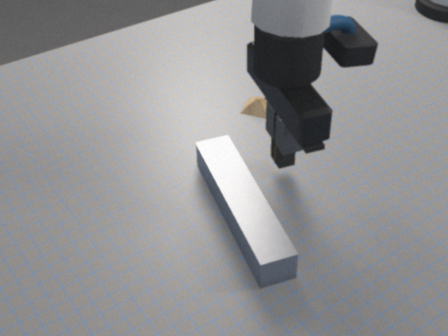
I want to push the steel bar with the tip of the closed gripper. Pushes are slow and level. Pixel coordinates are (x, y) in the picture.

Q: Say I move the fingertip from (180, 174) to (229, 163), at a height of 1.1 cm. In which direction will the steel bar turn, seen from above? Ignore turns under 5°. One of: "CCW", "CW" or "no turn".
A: CW
